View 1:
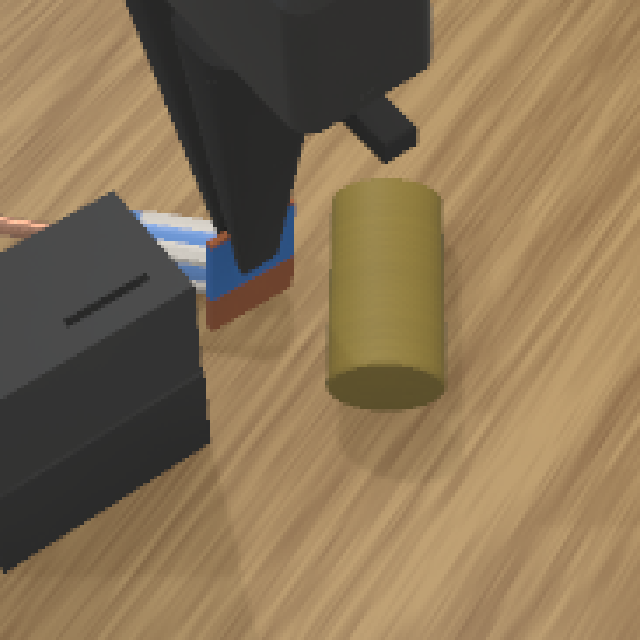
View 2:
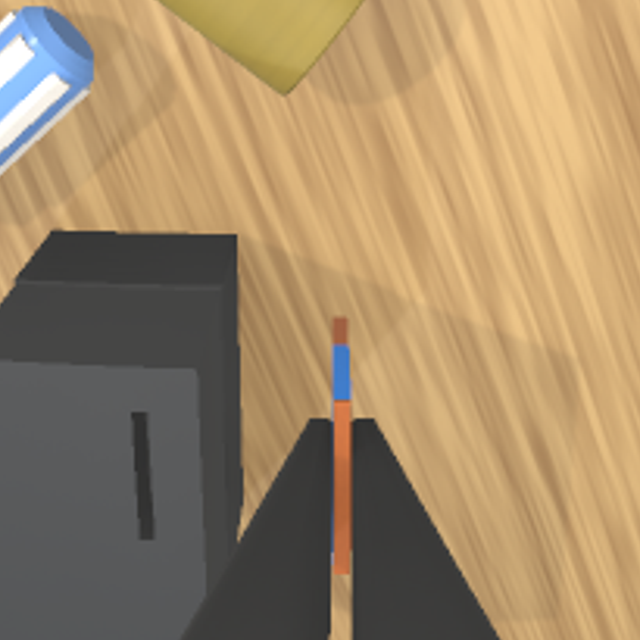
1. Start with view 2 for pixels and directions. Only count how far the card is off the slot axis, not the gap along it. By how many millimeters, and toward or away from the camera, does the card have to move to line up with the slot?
28 mm away from the camera.
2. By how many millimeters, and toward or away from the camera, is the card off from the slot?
28 mm toward the camera.
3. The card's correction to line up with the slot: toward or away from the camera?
Away
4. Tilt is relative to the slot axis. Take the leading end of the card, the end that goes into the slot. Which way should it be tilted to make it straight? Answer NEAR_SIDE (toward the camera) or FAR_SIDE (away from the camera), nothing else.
NEAR_SIDE
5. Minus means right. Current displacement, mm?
-27 mm
